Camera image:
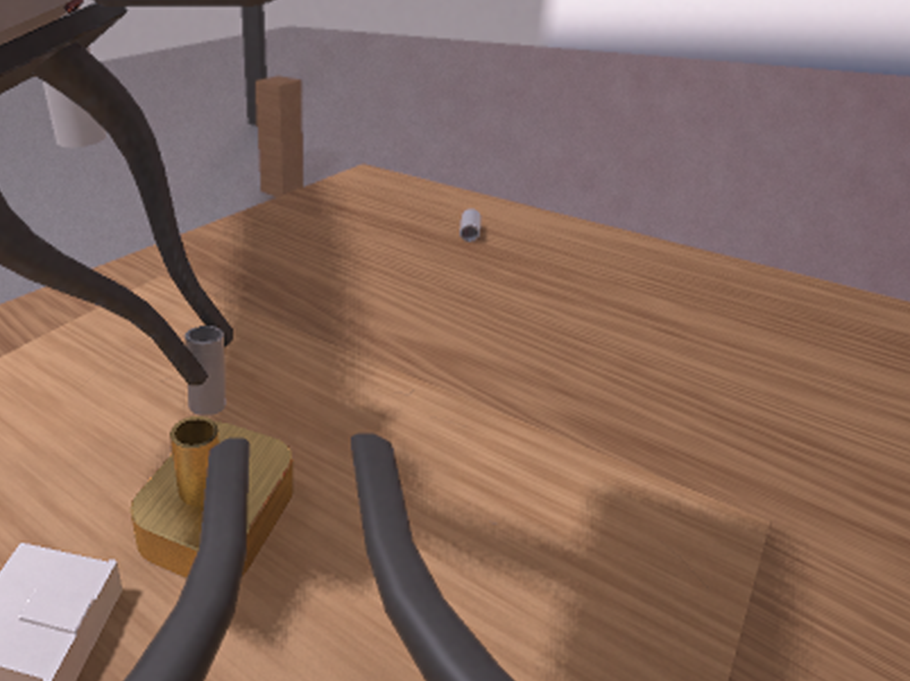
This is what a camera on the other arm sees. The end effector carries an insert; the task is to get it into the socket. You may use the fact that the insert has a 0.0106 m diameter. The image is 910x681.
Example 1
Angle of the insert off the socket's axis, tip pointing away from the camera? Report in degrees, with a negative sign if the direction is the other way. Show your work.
If it were straight, the insert would be seen about 52° from end-on
It's seen about 57° from end-on
Its top leans 57 - 52 = 5° away from the camera, so its tip points towards the camera
Final answer: -5

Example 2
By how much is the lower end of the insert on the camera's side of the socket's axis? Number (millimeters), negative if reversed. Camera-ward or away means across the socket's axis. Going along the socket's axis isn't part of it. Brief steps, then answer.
Tip at (207, 404), socket at (194, 431)
Gap along the axis ≈ 6.0 mm
Pushed straight in, it lands at (208, 421)
Its miss has a component of 8.3 px away from the camera
Scale that way ≈ 2.32 px/mm
Offset = 8.3 / 2.32 = 3.6 mm
Final answer: -3.6

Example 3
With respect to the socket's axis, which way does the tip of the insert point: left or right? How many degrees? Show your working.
Tip at (207, 404)
20 mm back along its center line: (204, 341)
If it were straight, that would be at (200, 345)
The difference has a component of 4.2 px right
At about 3.73 px/mm, that's 4.2 / 3.73 = 1.1 mm
Its top leans asin(1.1 / 20) = 3° that way, so its tip points left
Final answer: left, 3°

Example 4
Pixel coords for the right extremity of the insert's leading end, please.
(225, 403)
